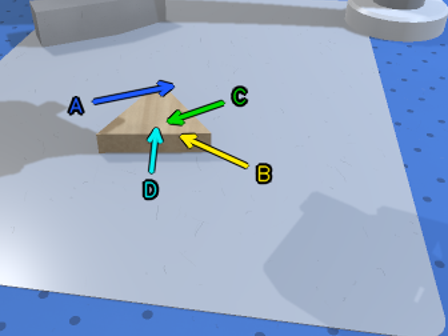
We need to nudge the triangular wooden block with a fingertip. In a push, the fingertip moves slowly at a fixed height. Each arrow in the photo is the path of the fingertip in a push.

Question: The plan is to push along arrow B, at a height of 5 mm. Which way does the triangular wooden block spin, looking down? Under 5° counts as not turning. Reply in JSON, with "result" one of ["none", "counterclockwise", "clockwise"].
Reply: {"result": "counterclockwise"}
